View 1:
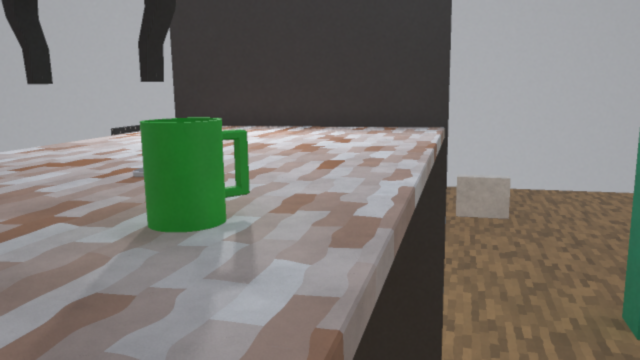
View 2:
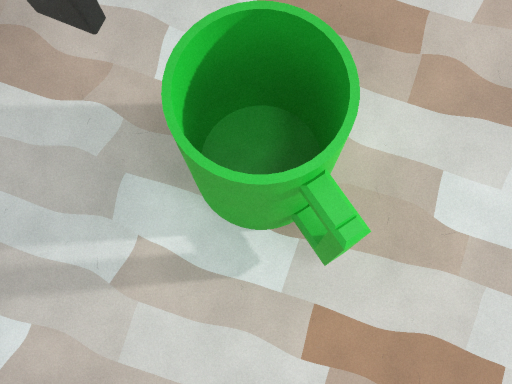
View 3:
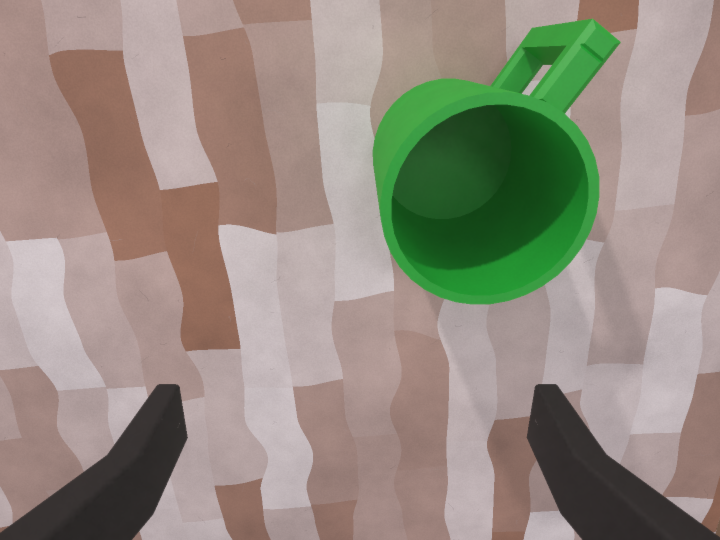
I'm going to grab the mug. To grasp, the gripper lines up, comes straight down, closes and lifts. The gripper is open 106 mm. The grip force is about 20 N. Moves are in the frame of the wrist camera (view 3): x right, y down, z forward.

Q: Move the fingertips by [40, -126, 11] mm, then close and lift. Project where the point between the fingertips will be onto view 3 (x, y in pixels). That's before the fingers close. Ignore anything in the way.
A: [479, 17]

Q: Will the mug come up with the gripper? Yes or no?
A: Yes

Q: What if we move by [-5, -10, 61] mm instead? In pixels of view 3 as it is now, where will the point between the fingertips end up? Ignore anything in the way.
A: [347, 350]

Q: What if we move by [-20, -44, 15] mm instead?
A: [297, 268]
